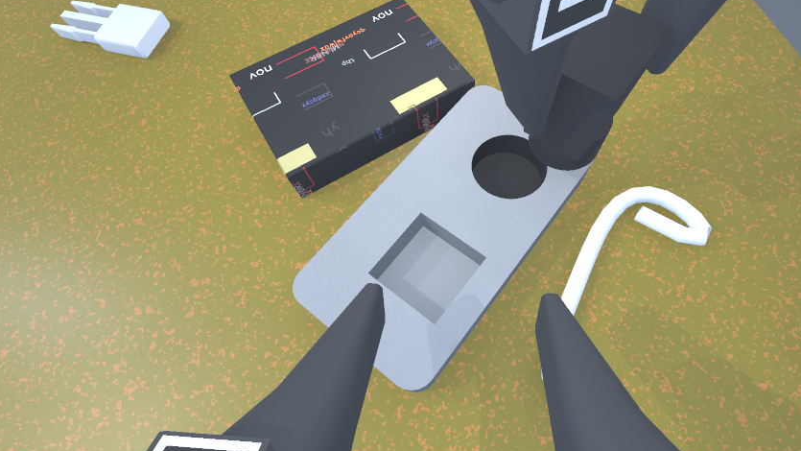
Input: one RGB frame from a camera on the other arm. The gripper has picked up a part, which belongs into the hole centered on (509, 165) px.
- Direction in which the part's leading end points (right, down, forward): [-0.01, 0.46, 0.89]
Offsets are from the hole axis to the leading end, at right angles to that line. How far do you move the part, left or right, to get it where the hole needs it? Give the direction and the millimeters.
16.1 mm left
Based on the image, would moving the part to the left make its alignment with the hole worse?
No
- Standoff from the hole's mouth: 7.9 mm
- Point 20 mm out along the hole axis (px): (516, 131)
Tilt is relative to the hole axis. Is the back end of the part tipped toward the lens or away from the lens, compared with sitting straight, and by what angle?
Away from the lens, 6°
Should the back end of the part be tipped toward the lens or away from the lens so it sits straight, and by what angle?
Toward the lens, 6°
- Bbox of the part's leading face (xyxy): [529, 119, 595, 170]
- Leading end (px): (562, 144)
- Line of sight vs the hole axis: 34 deg
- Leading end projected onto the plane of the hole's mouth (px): (557, 157)
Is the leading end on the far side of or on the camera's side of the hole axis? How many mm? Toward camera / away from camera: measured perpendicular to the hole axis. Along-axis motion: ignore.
Far side, 9.3 mm
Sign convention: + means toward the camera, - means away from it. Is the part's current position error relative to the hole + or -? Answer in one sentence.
The error is -.
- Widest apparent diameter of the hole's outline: 76 px
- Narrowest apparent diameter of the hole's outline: 63 px
